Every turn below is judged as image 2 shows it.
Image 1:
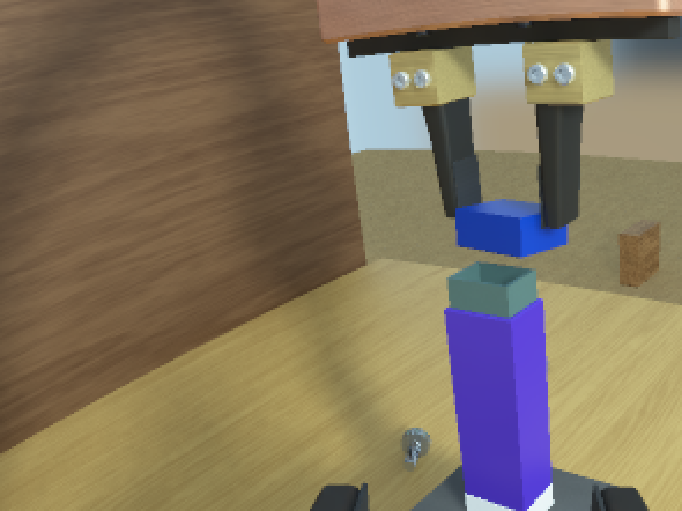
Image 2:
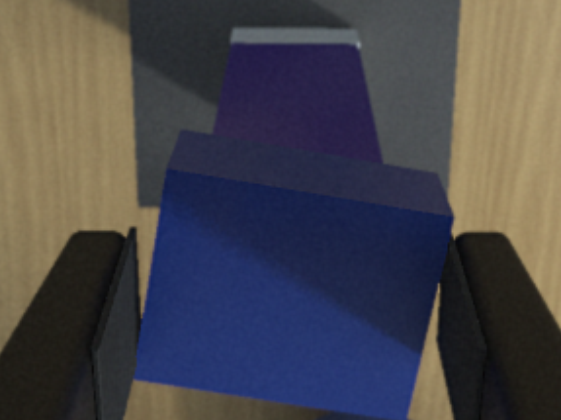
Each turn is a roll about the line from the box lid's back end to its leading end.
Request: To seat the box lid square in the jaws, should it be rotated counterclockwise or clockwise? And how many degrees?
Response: counterclockwise, 10°
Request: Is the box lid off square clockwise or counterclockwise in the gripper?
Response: clockwise
